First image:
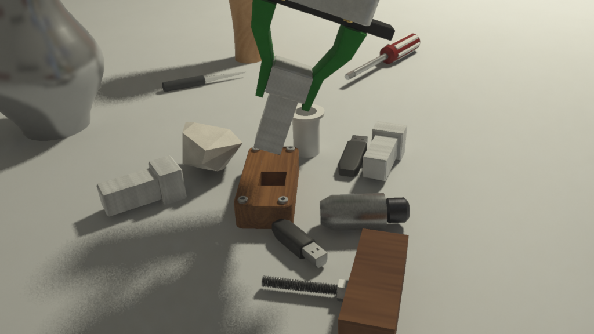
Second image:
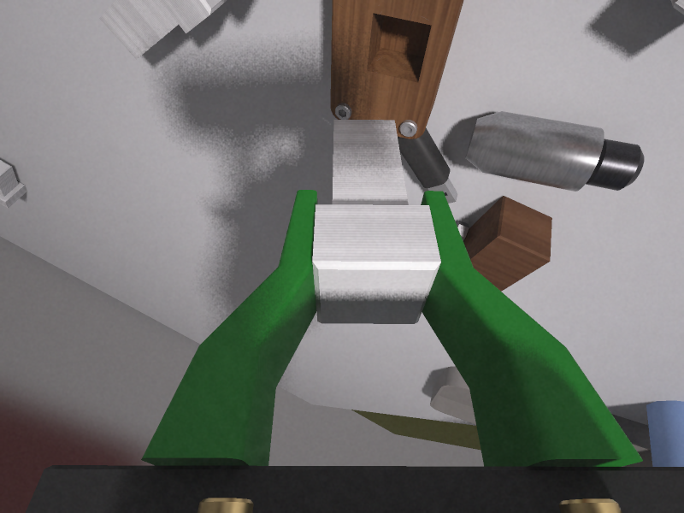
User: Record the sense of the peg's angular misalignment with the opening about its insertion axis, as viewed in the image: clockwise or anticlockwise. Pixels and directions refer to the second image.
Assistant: anticlockwise
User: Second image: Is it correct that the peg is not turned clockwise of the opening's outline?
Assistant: Yes
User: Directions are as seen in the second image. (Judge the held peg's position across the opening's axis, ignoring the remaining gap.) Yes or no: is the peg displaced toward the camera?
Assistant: No
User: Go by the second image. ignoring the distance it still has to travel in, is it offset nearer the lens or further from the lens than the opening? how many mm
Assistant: further from the lens, 10.9 mm
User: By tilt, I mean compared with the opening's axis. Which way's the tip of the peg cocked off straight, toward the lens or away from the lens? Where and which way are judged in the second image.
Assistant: Away
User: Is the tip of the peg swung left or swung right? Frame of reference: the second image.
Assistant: It's swung left.
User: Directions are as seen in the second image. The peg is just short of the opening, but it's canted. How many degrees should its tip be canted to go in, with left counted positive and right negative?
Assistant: -17°
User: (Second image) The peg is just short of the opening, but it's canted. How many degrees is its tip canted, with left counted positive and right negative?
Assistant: +17°
